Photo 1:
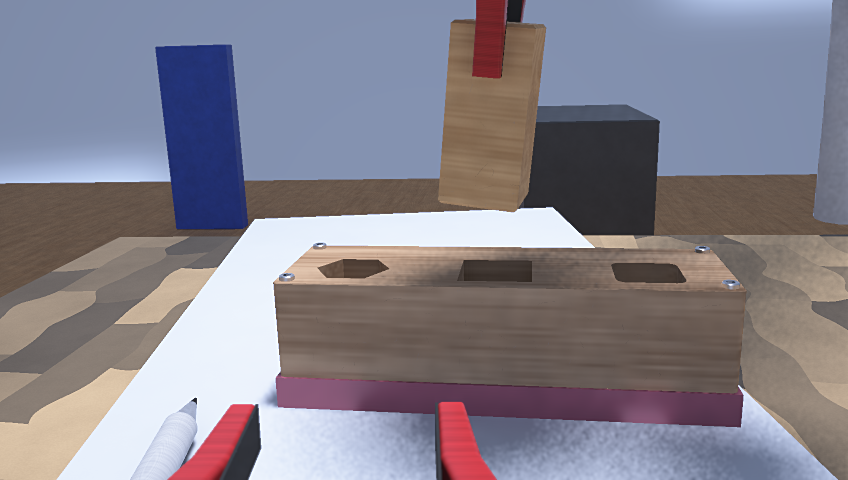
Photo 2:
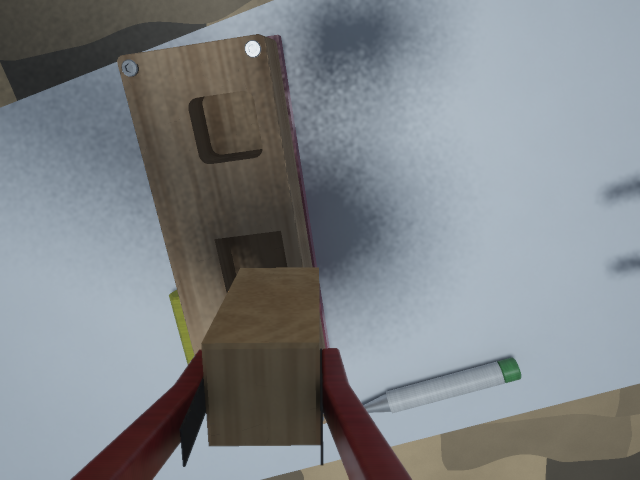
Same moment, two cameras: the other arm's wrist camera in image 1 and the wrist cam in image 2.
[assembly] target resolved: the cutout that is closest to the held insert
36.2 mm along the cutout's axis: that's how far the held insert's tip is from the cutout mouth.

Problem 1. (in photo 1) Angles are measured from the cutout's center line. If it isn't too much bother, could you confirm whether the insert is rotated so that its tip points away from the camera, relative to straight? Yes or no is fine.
Yes

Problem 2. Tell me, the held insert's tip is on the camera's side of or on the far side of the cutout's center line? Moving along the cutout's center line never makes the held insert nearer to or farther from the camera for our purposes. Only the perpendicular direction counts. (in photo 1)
camera's side

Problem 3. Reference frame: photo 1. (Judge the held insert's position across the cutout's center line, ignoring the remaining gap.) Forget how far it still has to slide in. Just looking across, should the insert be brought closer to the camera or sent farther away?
farther away

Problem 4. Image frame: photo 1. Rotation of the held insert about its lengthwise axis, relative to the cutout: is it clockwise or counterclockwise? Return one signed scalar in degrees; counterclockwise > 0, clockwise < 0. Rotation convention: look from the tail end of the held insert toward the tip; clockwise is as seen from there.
-8

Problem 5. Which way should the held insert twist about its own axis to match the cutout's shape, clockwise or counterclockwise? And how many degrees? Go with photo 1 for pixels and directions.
counterclockwise, 8°
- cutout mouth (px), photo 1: [496, 270]
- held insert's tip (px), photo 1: [484, 199]
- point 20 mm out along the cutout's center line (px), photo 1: [495, 227]
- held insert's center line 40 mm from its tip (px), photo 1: [493, 103]
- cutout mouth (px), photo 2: [253, 266]
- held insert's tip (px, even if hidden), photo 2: [280, 303]
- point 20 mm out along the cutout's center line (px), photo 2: [247, 283]
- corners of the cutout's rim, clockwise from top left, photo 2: [214, 239], [280, 230], [291, 292], [228, 299]
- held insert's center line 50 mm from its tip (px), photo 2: [269, 360]
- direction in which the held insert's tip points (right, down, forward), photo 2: [0.00, -0.24, 0.97]
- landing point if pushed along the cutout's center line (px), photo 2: [288, 269]
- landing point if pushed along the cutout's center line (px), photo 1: [485, 281]

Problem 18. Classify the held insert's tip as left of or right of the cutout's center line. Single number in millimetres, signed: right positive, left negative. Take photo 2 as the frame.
+17

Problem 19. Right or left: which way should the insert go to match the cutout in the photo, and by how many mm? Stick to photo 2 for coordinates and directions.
Left, 17 mm
